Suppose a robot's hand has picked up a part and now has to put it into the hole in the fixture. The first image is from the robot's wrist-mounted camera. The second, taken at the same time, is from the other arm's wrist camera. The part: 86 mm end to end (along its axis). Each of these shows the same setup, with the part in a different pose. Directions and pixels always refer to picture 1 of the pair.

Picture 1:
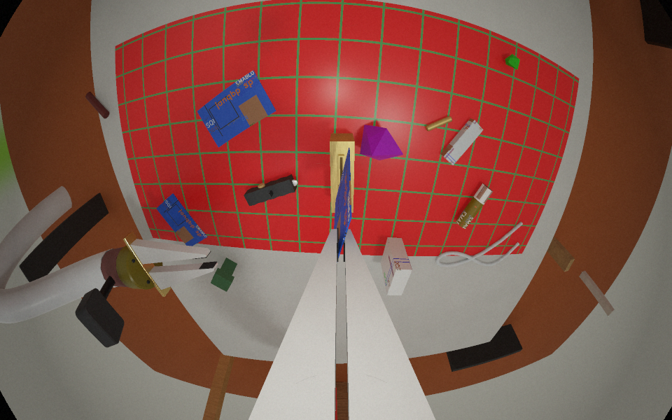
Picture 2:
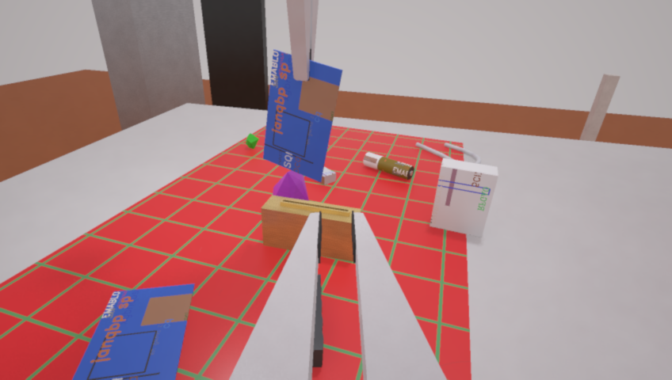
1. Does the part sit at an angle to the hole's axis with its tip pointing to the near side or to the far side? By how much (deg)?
near side, 9 deg
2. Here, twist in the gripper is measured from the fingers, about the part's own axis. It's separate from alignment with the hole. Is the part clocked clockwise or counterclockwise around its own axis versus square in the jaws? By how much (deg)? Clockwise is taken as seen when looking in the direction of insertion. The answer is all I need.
clockwise, 12 deg
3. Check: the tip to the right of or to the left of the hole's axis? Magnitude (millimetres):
right, 0.8 mm
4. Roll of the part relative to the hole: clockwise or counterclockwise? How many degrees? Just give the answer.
clockwise, 12 deg
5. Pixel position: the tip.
[342, 175]
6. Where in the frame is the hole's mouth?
[341, 183]
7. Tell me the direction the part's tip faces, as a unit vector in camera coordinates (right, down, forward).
[0.02, -0.64, 0.77]

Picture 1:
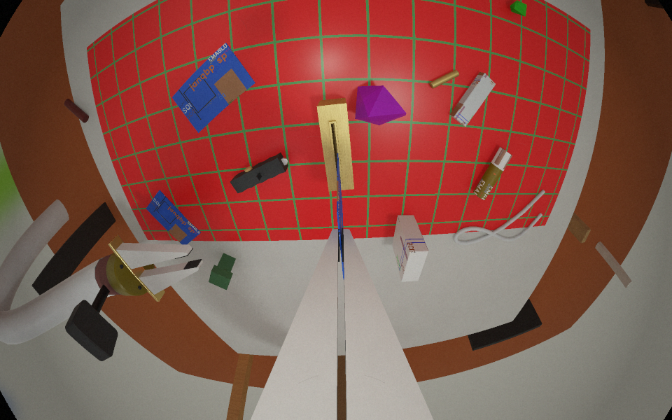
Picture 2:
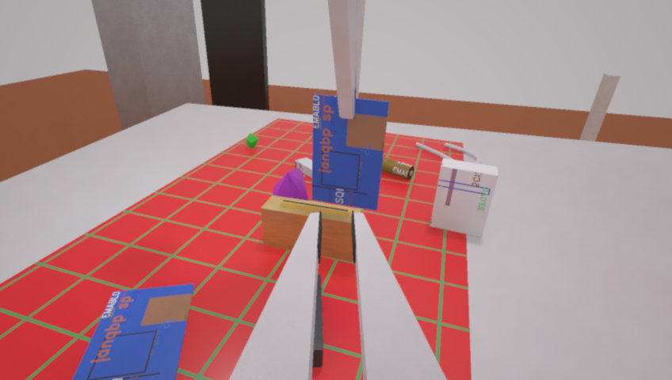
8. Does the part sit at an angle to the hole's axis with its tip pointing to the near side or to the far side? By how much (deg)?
0 deg
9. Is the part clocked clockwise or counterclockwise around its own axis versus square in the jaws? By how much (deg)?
counterclockwise, 4 deg
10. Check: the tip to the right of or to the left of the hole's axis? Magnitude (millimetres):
right, 3.3 mm
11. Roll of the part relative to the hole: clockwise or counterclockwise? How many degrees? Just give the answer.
clockwise, 2 deg
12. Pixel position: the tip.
[340, 182]
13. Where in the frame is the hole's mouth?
[336, 155]
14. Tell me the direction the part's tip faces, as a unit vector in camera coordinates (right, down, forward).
[-0.01, -0.57, 0.82]

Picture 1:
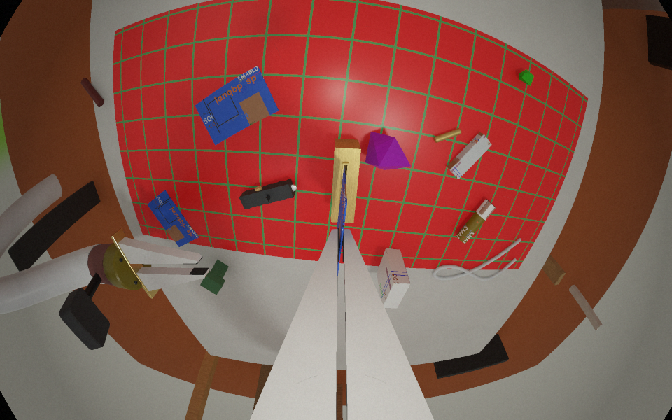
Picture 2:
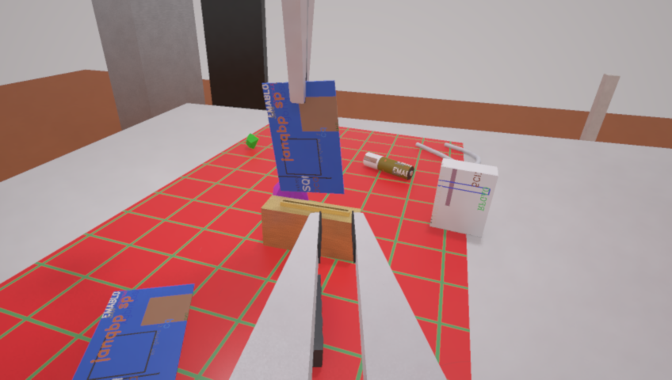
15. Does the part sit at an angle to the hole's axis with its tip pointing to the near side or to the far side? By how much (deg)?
far side, 8 deg
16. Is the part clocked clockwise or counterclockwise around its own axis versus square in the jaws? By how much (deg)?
clockwise, 6 deg
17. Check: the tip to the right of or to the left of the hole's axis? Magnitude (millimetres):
left, 2.9 mm
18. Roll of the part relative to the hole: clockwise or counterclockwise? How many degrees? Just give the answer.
clockwise, 3 deg
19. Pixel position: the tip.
[340, 196]
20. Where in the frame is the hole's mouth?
[343, 192]
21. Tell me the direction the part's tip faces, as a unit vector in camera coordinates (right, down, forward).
[0.00, -0.40, 0.92]
